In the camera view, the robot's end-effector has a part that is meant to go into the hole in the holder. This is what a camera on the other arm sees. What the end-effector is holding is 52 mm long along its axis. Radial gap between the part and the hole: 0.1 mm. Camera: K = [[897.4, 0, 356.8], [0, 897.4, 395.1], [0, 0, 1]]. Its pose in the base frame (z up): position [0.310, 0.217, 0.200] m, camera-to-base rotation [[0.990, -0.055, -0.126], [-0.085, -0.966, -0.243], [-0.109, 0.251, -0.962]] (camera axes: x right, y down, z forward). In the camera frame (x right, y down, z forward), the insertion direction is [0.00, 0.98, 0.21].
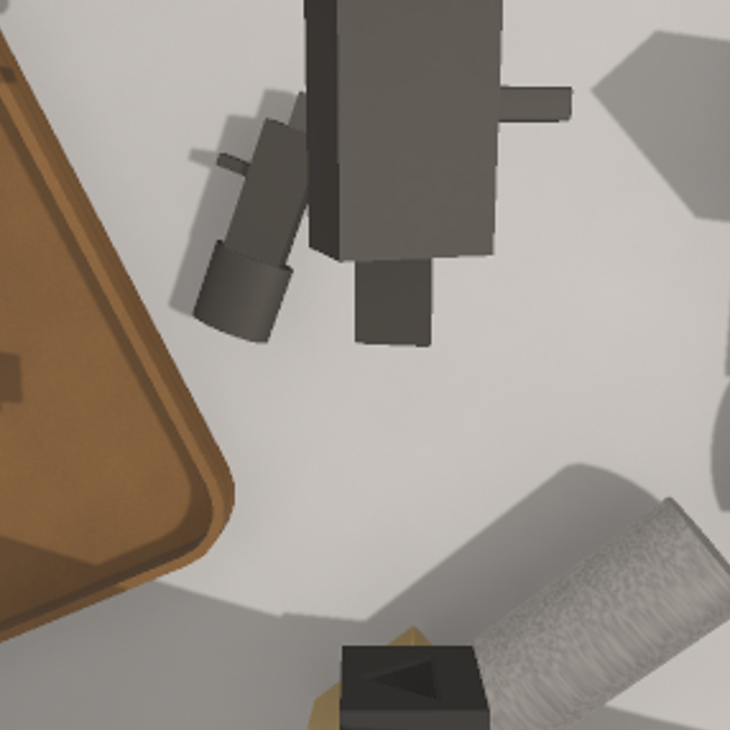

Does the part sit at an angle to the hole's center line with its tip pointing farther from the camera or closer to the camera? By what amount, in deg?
farther, 4 degrees
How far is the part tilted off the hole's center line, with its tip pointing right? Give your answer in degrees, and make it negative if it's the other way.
0
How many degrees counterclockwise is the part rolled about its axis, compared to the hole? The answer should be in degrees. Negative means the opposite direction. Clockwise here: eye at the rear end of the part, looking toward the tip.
16
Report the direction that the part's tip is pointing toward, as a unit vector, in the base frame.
[-0.08, -1.00, -0.03]
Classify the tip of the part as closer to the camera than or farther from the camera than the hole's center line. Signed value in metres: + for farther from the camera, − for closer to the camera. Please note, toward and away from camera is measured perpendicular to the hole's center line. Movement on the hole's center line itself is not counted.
0.0026
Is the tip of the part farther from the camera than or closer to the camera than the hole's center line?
farther
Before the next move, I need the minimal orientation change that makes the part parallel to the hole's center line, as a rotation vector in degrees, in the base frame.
[-4, 0, 0]
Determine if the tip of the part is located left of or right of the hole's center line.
left
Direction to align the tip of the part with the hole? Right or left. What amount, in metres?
right, 0.0015 m
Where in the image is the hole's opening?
(411, 676)
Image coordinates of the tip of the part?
(396, 340)
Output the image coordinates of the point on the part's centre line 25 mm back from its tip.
(399, 19)
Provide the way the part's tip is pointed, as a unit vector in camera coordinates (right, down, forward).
[0.00, 0.96, 0.28]
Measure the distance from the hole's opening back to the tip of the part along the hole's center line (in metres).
0.0293 m
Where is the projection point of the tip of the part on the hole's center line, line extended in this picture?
(415, 345)
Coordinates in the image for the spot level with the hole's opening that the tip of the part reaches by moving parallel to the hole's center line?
(393, 660)
